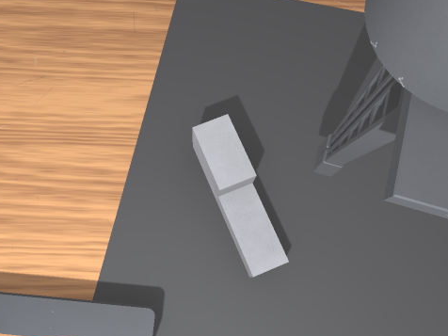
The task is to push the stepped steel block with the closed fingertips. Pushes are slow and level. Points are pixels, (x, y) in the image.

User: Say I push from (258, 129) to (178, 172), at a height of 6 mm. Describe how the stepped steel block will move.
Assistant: It slides, and turns counterclockwise by about 50° (seen from above).
